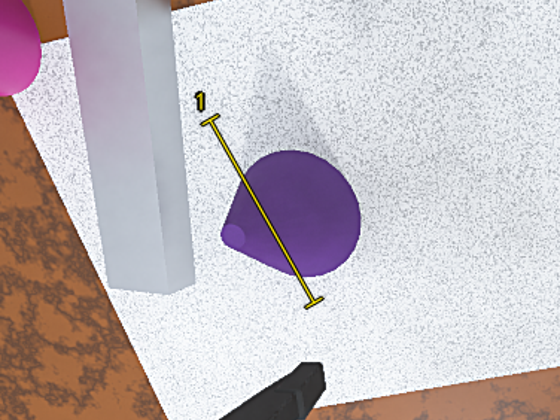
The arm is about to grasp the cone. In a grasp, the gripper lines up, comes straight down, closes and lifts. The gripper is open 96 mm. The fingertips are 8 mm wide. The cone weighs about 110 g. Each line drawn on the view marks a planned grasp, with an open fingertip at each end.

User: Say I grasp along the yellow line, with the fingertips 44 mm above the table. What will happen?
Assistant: It's held firmly, and lifts cleanly.
